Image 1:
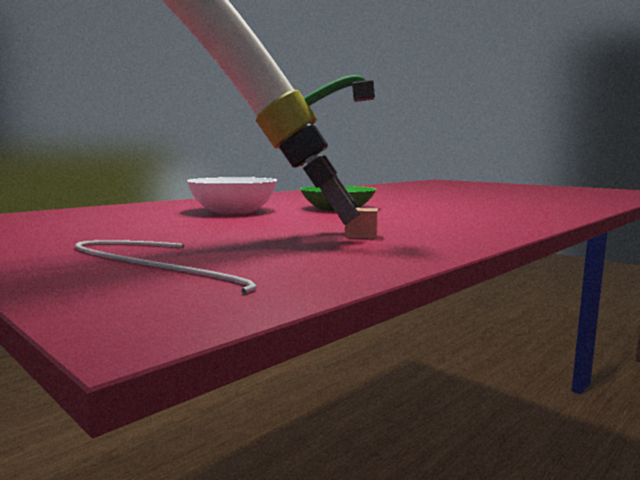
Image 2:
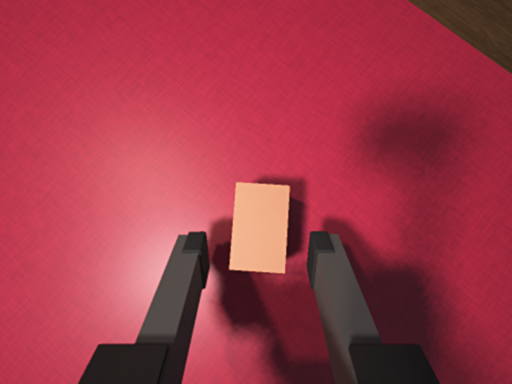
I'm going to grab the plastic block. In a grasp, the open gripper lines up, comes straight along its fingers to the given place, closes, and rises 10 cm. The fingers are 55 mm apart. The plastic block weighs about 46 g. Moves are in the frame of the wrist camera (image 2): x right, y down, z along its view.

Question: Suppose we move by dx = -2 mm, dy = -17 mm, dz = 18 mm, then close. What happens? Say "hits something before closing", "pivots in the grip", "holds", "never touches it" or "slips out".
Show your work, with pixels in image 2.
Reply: Open fingertips: (210, 217) and (299, 217)
Their height above the table: 13 mm
Way in: clear.
The fingers overlap it by 38 mm from their tips.
Width at the pads: 28 mm
Once gripped, the pads press on it head-on.
Weight: about 46 g
Center of mass: (259, 226)
The pads can hold that.
Answer: holds
